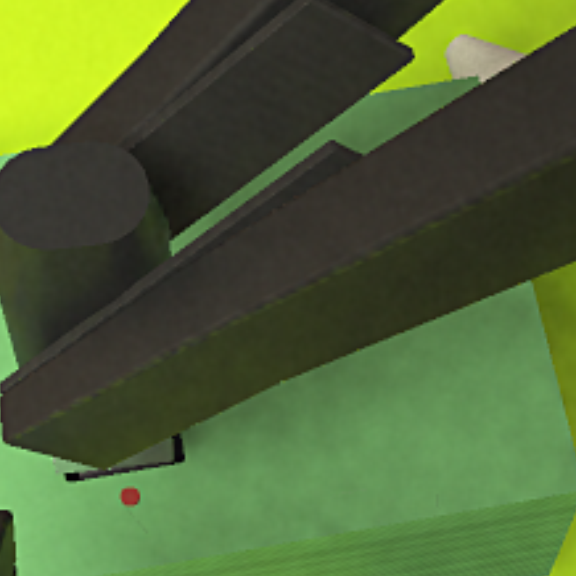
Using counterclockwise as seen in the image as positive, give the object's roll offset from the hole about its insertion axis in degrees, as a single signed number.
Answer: -4
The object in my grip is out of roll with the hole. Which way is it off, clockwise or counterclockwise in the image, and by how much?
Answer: Clockwise, by 4°.
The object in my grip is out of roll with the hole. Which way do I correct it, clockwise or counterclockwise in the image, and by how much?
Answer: Counterclockwise, by 4°.
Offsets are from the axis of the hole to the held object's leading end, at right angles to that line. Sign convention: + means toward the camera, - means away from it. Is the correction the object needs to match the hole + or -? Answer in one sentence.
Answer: The correction is -.
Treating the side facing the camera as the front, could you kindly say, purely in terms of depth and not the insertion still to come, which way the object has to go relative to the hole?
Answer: Toward the back
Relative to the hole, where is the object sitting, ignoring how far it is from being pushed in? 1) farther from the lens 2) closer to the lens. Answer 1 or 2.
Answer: 2
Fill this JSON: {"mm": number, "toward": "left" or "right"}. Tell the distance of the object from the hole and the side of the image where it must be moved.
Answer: {"mm": 0.8, "toward": "right"}
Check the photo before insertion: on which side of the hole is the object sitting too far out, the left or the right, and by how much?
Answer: The left, 0.8 mm
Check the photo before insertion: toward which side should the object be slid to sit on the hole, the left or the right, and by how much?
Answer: The right, 0.8 mm
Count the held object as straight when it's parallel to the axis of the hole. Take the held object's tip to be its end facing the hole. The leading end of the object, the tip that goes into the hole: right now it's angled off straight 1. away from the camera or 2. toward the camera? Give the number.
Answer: 1
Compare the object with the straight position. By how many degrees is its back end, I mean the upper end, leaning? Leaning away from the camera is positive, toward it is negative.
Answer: -5°
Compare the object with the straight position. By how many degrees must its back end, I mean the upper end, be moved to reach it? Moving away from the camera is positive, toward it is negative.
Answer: +5°
